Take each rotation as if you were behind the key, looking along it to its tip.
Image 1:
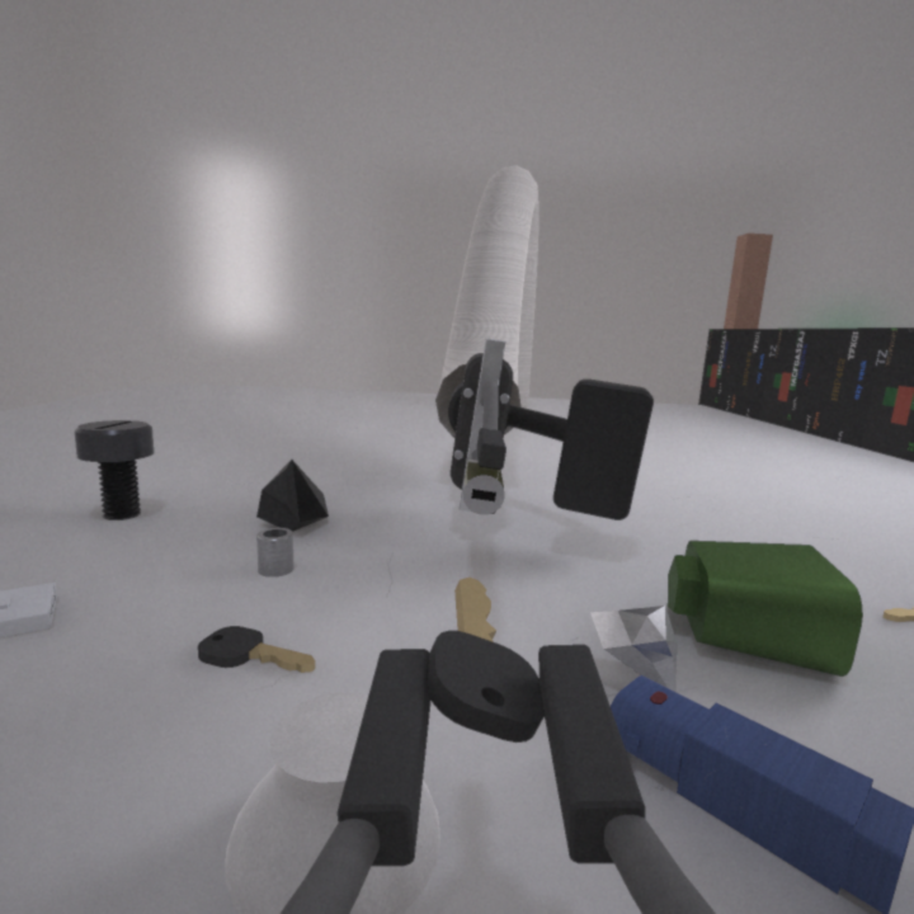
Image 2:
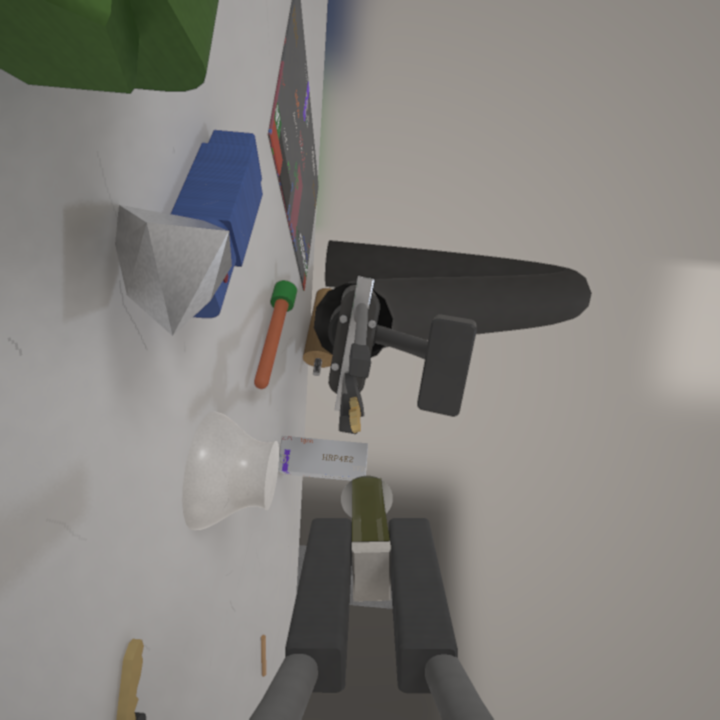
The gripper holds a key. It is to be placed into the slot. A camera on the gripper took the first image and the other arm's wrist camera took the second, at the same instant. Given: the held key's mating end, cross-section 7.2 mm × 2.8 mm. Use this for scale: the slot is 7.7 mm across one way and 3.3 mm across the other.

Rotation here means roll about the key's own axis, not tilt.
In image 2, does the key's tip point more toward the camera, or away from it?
toward
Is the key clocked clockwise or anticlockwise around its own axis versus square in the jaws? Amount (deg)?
26 deg clockwise
